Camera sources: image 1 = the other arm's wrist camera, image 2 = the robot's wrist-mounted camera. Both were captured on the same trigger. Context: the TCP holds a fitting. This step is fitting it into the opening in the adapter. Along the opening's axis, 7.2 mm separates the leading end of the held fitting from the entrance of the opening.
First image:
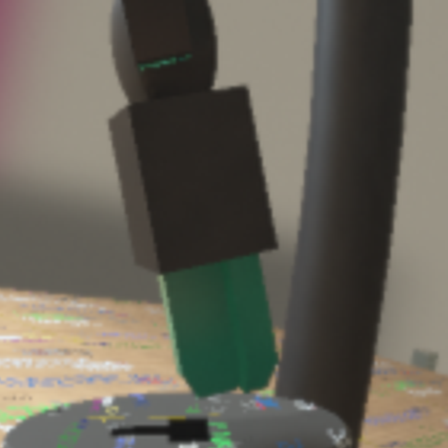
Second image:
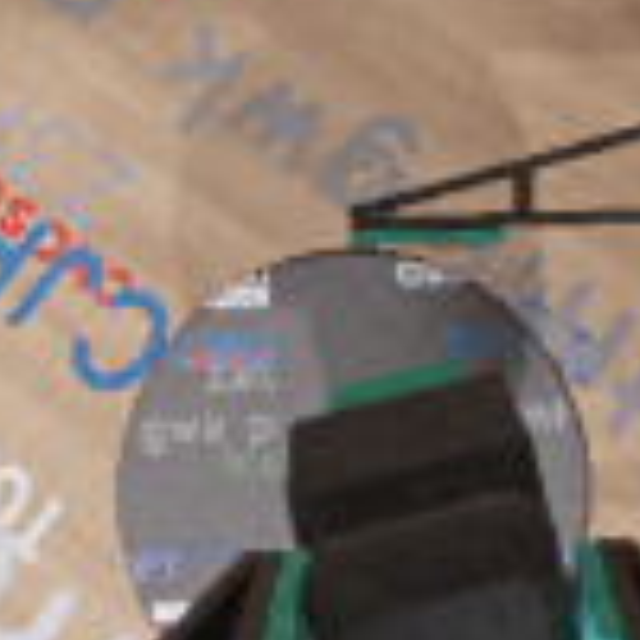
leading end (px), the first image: [227, 389]
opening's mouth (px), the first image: [160, 430]
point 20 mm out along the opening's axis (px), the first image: [158, 310]
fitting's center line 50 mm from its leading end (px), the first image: [170, 91]
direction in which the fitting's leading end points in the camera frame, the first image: [0.19, 0.98, 0.02]
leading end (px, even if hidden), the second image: [404, 423]
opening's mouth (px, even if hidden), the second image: [380, 512]
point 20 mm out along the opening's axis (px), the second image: [374, 540]
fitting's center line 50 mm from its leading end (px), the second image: [435, 577]
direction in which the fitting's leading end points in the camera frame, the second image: [-0.08, -0.01, 1.00]
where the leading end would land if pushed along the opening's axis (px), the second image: [405, 417]
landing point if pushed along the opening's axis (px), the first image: [228, 433]

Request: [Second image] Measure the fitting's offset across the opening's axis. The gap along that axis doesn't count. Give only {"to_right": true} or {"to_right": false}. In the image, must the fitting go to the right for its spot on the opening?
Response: {"to_right": false}

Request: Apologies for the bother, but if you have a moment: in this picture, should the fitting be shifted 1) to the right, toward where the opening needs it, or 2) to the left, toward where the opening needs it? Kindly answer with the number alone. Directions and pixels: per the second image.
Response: 2

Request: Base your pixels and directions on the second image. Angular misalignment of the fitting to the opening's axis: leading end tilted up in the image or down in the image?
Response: up

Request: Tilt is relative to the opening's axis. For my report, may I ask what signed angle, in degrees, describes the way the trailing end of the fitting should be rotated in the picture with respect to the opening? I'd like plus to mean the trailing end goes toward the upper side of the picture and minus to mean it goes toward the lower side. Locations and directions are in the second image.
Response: +10°

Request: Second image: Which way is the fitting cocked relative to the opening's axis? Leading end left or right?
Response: left

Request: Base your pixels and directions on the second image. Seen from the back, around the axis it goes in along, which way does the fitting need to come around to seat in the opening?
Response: Clockwise

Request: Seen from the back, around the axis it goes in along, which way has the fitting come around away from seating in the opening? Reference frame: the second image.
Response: Counterclockwise

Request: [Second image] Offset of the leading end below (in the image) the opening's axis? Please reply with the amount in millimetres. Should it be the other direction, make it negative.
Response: -11

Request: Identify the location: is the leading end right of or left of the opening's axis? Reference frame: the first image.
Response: right
